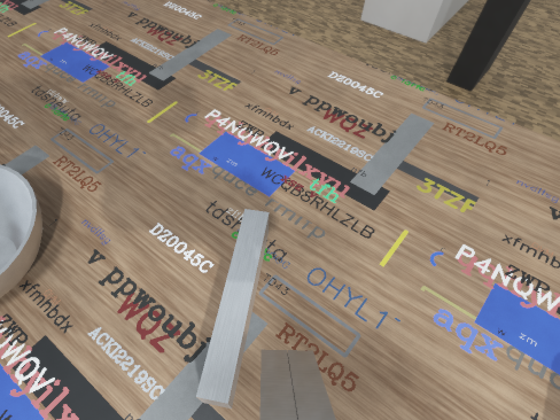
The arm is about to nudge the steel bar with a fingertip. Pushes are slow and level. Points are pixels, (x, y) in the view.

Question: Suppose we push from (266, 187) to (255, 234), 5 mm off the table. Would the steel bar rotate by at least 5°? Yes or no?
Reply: No
